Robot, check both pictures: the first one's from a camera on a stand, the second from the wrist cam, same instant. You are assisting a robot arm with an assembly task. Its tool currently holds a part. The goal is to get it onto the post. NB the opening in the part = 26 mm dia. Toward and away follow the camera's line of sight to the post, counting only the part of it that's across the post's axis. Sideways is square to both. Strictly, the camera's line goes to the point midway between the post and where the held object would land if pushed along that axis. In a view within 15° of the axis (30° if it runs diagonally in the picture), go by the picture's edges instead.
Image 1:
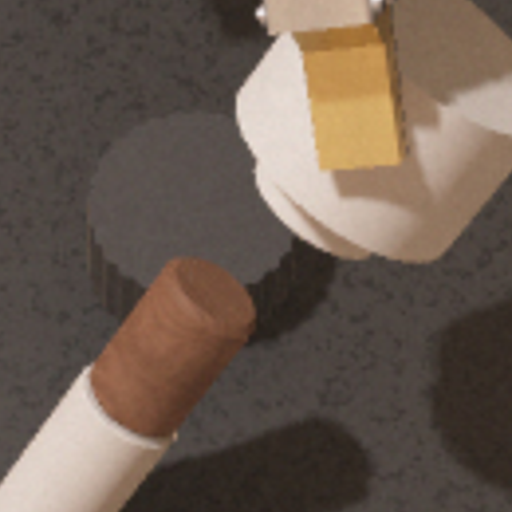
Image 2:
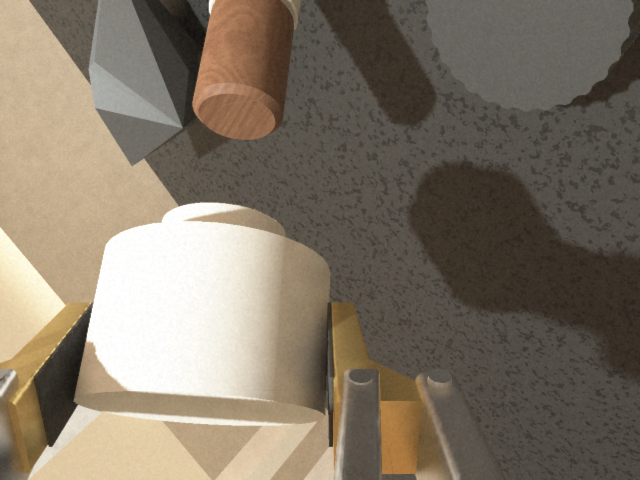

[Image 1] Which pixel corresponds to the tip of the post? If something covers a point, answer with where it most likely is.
[215, 291]

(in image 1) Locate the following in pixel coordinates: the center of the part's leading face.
[315, 207]

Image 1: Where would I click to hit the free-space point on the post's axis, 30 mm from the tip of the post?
[287, 196]

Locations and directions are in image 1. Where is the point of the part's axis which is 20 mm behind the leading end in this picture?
[367, 139]

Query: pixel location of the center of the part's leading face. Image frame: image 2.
[224, 230]

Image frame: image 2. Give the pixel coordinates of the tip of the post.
[237, 118]

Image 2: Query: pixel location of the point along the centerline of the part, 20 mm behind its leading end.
[216, 300]

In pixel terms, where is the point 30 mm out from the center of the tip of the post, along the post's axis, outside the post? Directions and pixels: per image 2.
[221, 212]

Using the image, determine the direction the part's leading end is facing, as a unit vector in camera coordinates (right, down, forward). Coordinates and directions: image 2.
[0.04, -0.91, 0.40]

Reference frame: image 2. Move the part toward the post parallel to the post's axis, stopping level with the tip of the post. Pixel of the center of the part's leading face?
[240, 131]

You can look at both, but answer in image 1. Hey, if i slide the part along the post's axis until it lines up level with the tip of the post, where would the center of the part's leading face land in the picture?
[237, 308]

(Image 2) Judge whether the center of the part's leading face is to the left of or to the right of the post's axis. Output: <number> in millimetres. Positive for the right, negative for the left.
1.5

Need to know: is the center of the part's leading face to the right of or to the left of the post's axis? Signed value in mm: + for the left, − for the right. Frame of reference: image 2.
-1.5

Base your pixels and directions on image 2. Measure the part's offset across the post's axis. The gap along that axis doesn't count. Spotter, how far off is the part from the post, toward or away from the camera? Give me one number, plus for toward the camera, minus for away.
-6.4 mm

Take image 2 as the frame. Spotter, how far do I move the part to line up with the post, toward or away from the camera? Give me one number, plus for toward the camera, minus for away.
+6.4 mm
